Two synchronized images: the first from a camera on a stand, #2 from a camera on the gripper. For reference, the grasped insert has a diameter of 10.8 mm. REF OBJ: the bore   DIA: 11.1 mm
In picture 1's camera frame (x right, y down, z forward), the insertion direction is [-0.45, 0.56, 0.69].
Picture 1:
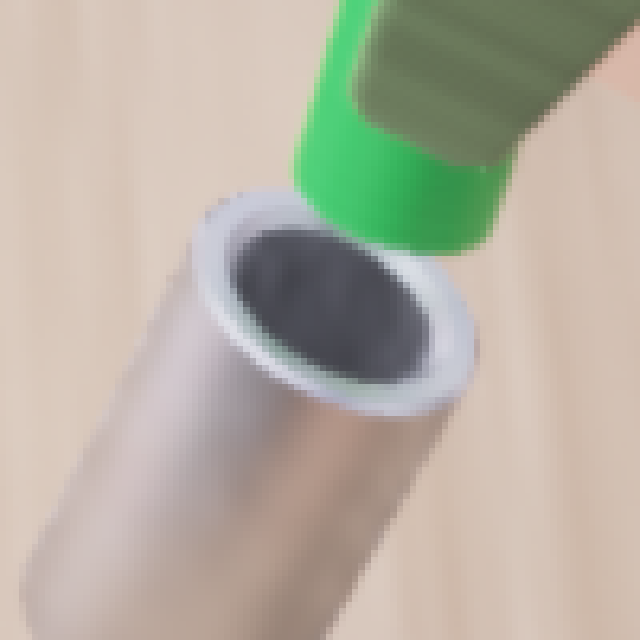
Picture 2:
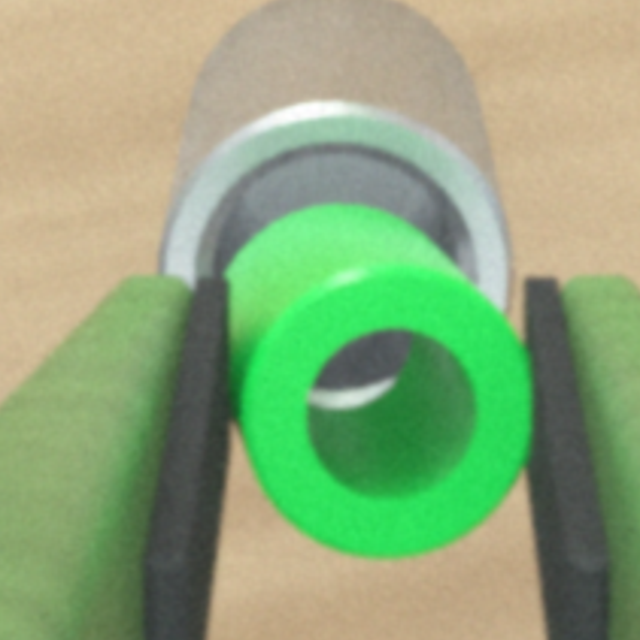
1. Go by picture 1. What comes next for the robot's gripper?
Tilt the grasped insert's tail end 9° right and 5° toward the camera, pivoting on its leading end. Then push it straight in.
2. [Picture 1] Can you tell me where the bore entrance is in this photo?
[339, 295]
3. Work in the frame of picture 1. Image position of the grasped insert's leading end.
[393, 193]
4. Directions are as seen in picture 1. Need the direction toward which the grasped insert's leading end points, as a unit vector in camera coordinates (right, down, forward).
[-0.32, 0.69, 0.65]
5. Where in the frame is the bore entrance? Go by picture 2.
[336, 279]
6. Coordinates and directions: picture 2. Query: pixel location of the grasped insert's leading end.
[338, 332]
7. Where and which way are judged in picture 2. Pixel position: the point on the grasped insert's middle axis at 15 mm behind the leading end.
[390, 411]
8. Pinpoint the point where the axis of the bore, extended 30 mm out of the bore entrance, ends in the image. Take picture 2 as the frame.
[339, 562]
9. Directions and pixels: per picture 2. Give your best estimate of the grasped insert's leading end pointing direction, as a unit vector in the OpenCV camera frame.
[-0.14, 0.00, 0.99]
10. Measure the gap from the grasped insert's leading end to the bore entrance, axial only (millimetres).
7.1 mm
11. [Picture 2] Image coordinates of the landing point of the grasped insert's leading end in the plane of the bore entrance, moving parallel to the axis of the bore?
[337, 279]
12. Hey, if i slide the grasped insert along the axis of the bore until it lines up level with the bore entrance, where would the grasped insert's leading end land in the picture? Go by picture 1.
[339, 294]
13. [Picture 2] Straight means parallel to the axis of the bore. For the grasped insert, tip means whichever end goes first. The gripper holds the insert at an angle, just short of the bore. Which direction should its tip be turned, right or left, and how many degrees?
Right, 7 degrees
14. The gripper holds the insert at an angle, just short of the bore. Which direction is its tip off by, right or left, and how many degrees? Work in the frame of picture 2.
Left, 7 degrees
